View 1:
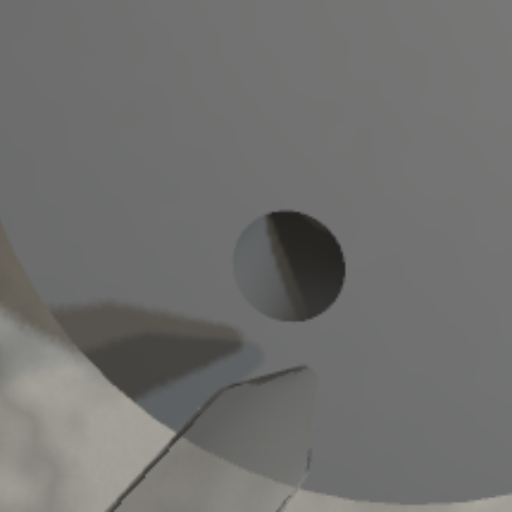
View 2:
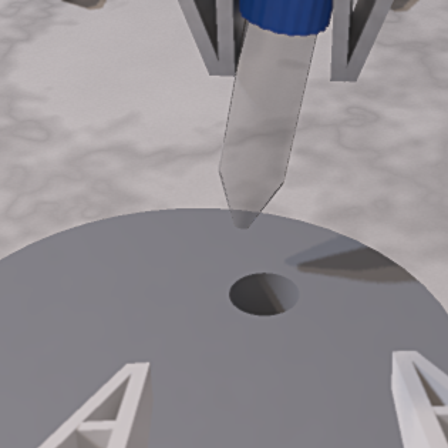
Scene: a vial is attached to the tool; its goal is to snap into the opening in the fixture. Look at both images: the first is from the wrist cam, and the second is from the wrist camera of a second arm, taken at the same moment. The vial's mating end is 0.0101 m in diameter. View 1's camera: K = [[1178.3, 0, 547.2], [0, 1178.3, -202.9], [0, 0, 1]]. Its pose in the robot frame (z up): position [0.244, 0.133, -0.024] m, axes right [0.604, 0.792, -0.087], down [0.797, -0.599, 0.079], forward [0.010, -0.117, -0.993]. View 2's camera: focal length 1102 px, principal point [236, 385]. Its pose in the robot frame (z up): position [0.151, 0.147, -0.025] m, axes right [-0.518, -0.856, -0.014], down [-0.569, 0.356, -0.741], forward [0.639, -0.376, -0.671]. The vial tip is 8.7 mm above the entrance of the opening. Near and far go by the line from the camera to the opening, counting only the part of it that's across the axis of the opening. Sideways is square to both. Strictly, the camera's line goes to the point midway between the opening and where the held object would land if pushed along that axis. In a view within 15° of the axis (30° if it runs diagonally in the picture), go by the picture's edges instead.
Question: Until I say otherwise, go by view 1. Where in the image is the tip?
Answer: [305, 379]
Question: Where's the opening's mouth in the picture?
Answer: [288, 266]
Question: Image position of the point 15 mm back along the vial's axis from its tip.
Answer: [214, 491]
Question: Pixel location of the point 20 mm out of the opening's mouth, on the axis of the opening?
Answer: [210, 387]
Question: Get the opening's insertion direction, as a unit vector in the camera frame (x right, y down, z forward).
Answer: [0.09, -0.08, 0.99]
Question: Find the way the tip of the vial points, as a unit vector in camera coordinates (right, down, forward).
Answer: [0.26, -0.09, 0.96]
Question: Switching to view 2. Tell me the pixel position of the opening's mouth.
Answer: [264, 293]
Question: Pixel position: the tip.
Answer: [241, 224]
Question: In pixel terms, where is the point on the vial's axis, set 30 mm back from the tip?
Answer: [278, 41]
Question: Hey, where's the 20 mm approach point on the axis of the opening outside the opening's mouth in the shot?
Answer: [264, 182]
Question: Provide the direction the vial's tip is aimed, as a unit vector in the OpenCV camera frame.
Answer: [-0.16, 0.73, 0.66]
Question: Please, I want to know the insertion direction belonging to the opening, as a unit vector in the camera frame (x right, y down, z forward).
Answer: [0.01, 0.74, 0.67]
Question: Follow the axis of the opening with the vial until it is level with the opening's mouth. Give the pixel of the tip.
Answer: [241, 270]
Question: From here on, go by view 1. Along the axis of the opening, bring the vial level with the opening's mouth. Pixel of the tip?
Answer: [331, 326]
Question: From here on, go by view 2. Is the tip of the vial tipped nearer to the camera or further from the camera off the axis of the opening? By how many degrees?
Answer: 0°
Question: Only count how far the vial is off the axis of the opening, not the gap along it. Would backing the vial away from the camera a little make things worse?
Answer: Yes
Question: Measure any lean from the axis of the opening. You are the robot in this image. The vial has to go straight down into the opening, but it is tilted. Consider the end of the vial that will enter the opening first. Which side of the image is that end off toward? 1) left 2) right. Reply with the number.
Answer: 1
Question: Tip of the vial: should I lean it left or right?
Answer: Right.
